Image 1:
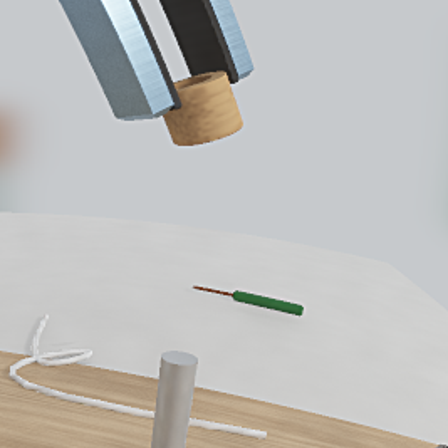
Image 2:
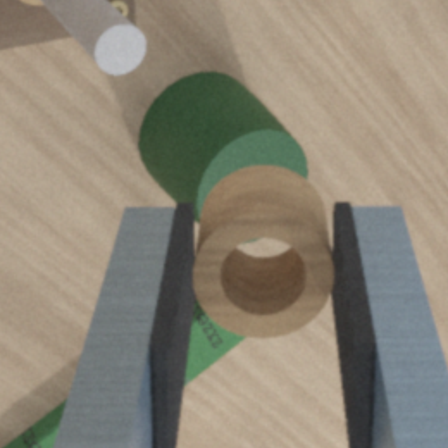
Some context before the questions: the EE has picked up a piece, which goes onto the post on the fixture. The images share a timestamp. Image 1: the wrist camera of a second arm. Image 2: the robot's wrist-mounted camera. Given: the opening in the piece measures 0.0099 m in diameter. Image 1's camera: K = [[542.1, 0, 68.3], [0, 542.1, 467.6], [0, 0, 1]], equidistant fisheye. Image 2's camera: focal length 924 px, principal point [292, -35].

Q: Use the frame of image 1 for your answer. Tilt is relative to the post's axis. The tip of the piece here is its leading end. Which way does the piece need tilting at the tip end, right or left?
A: Left
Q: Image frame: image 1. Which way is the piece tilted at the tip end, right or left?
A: Right
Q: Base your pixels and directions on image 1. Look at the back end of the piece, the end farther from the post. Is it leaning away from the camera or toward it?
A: Toward it
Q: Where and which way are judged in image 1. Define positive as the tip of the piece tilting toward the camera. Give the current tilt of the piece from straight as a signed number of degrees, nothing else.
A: -18
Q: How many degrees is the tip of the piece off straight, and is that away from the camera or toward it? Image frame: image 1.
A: 18°, away from the camera
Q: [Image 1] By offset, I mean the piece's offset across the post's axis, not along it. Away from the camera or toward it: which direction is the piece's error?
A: Toward the camera.
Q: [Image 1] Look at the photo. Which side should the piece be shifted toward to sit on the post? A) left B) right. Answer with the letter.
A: A
